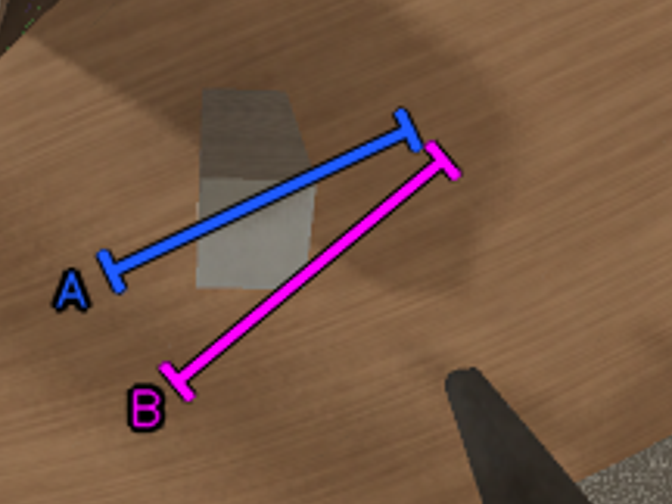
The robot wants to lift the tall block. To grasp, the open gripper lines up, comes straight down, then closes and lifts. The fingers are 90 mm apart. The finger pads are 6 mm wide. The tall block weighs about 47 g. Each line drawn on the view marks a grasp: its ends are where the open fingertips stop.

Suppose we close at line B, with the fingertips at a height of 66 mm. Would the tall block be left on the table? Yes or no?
Yes
